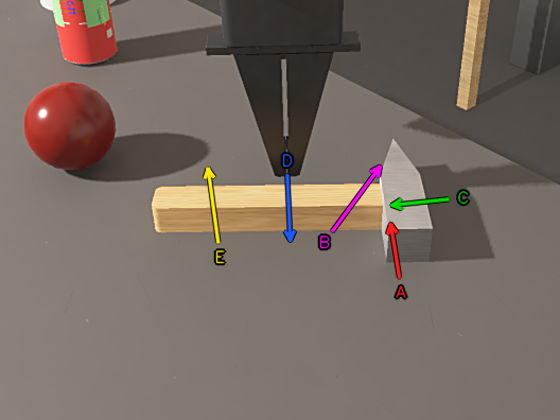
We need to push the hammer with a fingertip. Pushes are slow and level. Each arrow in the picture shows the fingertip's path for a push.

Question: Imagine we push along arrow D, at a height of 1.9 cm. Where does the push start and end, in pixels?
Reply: From [287, 175] to [290, 240]

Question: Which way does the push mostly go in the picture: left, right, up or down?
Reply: down

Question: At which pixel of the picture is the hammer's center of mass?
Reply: [389, 205]

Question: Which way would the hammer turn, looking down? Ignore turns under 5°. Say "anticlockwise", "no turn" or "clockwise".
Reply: anticlockwise
